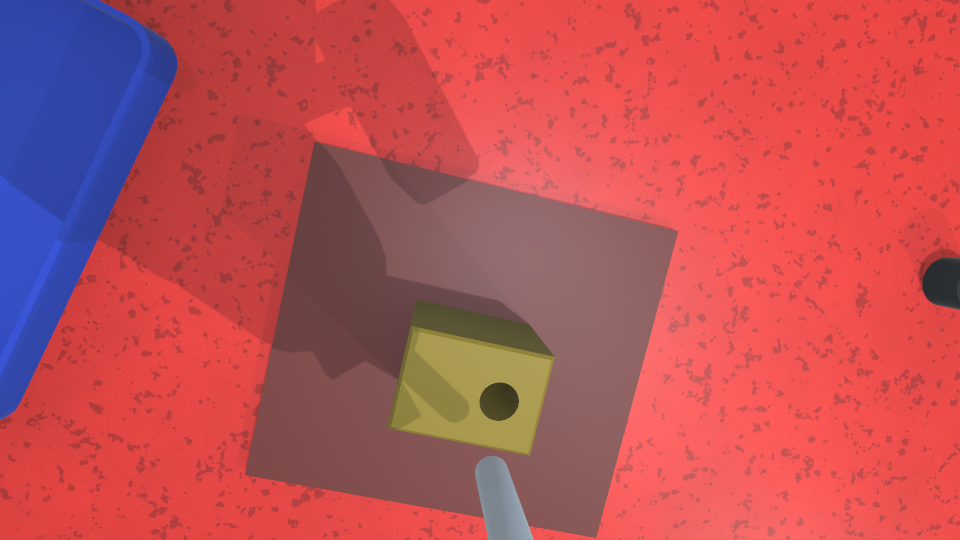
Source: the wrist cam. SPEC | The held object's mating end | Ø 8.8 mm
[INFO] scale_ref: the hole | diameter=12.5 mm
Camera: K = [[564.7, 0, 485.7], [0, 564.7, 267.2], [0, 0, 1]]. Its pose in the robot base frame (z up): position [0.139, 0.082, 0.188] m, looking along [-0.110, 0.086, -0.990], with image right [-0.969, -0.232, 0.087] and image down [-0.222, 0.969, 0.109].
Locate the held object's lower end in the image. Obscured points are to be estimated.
[491, 470]

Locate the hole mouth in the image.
[499, 401]

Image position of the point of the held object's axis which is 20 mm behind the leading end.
[501, 505]

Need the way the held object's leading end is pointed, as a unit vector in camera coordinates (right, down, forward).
[-0.10, -0.04, 0.99]

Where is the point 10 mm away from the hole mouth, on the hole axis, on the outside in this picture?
[502, 413]

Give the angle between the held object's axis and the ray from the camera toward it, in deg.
23

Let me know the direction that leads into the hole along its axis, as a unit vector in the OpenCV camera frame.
[-0.09, -0.11, 0.99]

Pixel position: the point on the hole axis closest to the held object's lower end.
[511, 441]

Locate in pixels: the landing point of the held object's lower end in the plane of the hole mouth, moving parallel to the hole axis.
[481, 426]

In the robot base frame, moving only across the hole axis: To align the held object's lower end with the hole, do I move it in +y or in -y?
-y

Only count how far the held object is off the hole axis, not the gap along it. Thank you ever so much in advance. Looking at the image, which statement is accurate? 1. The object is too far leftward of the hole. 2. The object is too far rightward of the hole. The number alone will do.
1

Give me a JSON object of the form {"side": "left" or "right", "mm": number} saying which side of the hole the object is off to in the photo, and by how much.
{"side": "left", "mm": 7}

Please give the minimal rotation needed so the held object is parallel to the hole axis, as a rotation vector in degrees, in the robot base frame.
[-4, 0, 0]

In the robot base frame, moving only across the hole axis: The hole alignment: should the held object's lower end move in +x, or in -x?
-x

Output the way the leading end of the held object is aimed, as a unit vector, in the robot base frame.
[0.00, 0.07, -1.00]

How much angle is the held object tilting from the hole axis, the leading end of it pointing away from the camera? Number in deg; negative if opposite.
3

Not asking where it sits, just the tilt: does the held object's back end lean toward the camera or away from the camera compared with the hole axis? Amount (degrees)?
3° toward

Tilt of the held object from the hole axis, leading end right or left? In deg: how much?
2° left

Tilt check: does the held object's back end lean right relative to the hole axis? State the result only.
yes

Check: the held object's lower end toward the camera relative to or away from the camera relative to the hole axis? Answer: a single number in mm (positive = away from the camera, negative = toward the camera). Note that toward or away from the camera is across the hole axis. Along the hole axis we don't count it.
6

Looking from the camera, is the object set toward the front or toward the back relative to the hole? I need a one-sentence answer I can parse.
It is set toward the back.

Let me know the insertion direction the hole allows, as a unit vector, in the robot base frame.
[0.00, 0.00, -1.00]
